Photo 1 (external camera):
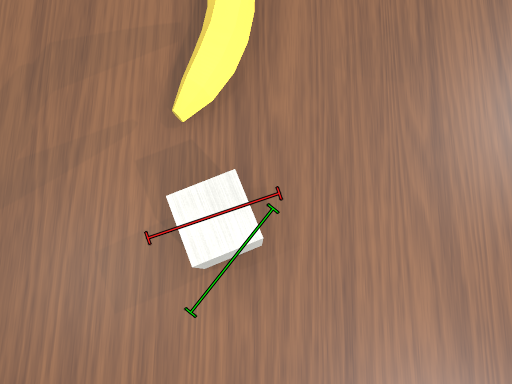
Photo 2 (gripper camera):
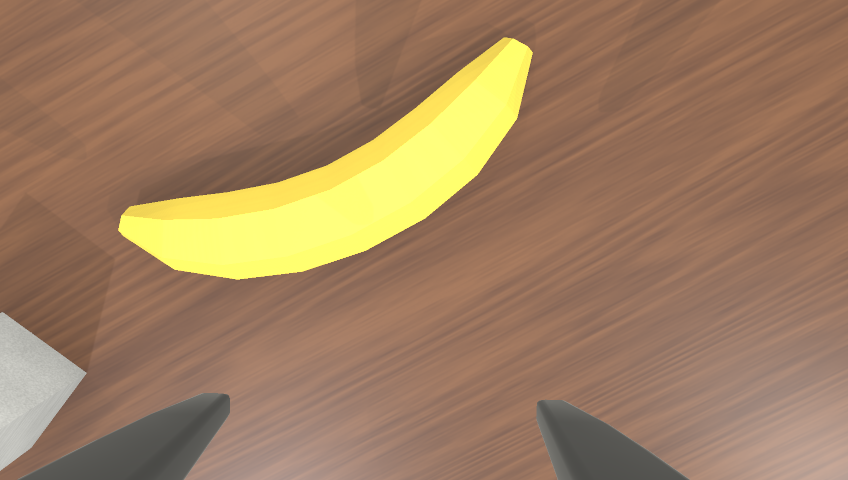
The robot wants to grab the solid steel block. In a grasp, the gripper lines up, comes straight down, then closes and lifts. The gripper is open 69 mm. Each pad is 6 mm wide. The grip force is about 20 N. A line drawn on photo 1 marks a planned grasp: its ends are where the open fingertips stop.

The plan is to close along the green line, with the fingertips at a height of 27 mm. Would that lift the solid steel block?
No.
